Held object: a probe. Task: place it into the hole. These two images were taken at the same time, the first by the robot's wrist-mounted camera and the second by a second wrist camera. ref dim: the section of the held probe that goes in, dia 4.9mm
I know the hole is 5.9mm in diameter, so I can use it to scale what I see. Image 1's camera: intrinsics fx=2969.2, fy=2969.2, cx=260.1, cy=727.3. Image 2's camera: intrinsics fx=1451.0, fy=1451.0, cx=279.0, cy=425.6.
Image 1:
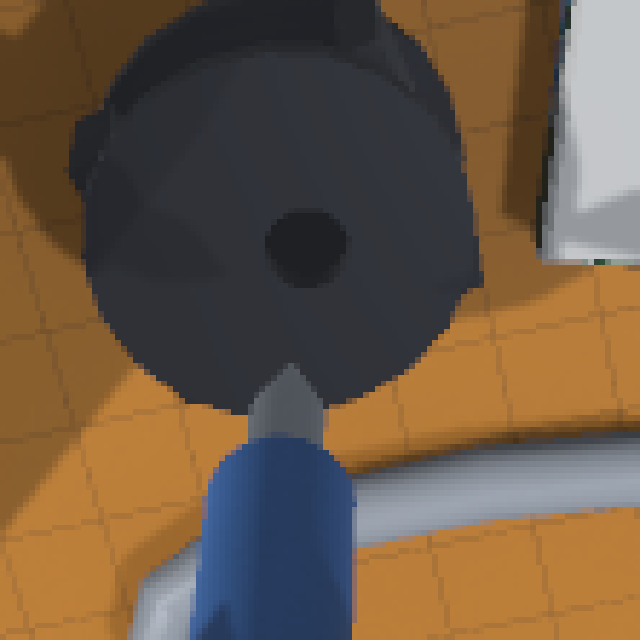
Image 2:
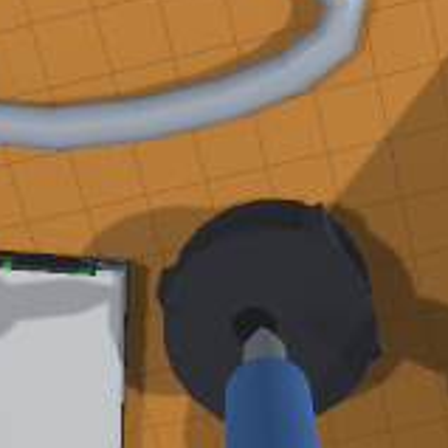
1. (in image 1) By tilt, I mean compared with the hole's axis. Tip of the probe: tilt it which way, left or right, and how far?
2.2° to the left
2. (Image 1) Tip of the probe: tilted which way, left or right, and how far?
2.2° to the right
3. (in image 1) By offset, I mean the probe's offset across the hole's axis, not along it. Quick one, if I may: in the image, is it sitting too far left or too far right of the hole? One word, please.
left
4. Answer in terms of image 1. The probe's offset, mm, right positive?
-1.3 mm
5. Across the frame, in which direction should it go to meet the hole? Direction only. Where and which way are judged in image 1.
right
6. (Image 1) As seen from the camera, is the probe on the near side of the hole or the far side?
far
